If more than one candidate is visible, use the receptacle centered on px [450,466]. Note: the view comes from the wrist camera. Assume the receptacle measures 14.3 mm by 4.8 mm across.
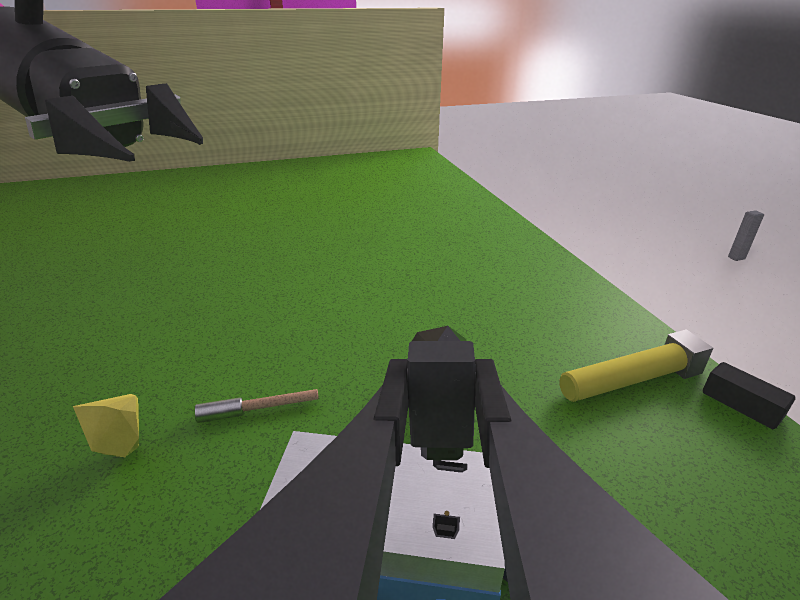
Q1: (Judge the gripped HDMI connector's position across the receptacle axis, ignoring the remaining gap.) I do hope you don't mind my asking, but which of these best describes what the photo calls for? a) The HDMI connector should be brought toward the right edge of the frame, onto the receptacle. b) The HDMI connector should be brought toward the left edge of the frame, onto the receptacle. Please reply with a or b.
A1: a

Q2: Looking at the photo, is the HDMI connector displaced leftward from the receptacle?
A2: Yes

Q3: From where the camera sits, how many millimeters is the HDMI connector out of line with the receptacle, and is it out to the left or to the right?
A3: 3.3 mm, to the left

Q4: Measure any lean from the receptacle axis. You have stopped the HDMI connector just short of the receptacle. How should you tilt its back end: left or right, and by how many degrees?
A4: Right, 3°

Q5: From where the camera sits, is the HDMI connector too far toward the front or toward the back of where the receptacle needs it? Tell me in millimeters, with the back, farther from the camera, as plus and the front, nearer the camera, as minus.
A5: -24.5 mm

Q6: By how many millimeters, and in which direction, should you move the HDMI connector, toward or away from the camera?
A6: 24.5 mm away from the camera

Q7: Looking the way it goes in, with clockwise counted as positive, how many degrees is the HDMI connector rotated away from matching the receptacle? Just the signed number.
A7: -4
